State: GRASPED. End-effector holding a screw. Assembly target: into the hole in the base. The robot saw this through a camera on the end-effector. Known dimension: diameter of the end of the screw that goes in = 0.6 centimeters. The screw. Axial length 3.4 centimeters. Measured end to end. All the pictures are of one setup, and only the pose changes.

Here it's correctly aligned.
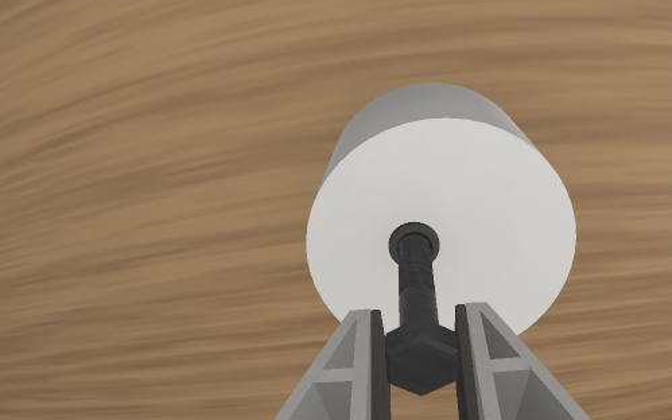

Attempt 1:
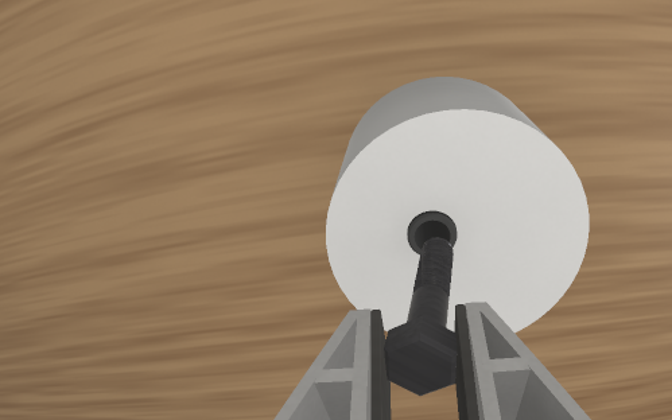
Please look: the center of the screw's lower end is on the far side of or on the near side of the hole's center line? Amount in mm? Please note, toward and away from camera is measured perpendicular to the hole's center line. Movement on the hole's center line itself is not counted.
Far side, 1.5 mm
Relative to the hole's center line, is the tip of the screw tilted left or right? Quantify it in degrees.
Right, 8°
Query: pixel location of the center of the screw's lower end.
[437, 251]
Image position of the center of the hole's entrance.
[432, 236]
